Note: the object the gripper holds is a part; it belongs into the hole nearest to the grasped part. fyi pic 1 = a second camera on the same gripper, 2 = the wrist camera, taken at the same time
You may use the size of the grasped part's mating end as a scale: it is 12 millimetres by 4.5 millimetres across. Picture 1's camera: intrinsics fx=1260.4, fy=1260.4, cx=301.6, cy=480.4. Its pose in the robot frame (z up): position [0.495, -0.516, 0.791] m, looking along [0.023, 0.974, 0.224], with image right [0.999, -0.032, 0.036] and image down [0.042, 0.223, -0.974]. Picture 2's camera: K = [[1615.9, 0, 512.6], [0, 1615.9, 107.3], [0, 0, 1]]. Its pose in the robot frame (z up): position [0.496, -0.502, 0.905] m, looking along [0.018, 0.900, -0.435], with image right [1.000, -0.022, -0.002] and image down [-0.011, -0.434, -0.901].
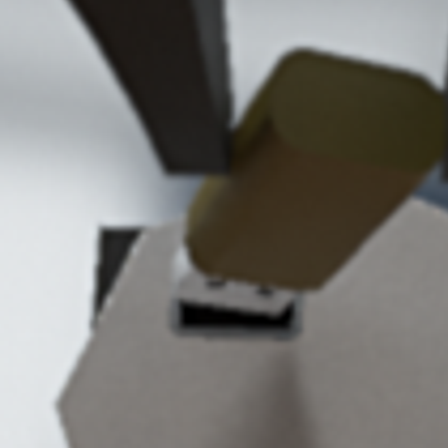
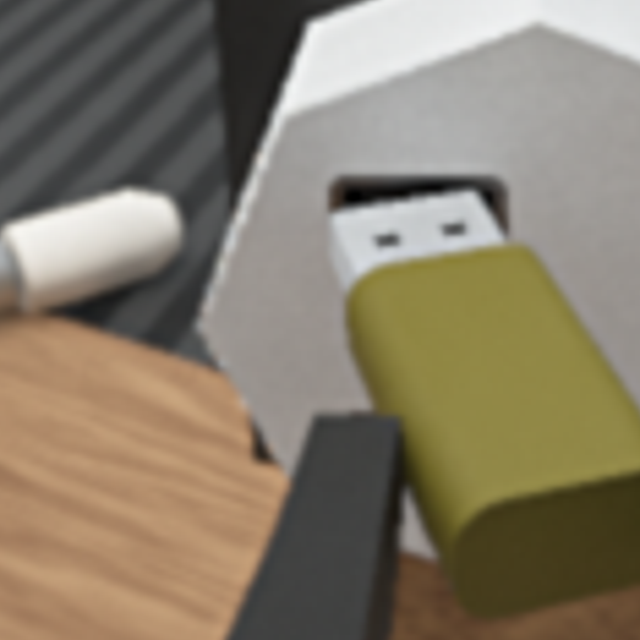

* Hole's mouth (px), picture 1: x=236, y=307
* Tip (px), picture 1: x=226, y=287
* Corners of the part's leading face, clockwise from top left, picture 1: x=172, y=258, x=280, y=276, x=279, y=315, x=170, y=298
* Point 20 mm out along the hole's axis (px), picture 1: x=223, y=231
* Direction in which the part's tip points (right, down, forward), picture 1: [-0.32, 0.20, 0.93]
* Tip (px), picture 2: x=403, y=225
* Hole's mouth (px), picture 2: x=418, y=213
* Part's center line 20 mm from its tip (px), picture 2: x=476, y=361
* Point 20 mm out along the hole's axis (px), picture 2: x=398, y=352
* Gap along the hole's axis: 3.6 mm
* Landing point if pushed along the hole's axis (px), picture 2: x=407, y=203
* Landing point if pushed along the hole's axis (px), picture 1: x=228, y=299
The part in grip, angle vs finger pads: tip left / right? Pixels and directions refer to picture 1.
Left
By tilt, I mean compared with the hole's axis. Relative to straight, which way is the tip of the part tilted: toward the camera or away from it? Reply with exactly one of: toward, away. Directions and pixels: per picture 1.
away
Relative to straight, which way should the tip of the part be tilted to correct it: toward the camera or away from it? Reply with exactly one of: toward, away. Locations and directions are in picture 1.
toward
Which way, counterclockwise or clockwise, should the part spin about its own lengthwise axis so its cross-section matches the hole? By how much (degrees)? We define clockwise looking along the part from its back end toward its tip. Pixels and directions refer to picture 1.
0.0°
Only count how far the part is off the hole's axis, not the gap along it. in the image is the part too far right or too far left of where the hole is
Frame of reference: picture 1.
too far left
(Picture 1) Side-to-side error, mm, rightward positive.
-0.7 mm
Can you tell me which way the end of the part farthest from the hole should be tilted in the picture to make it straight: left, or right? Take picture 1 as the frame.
Left
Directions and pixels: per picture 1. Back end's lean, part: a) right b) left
a
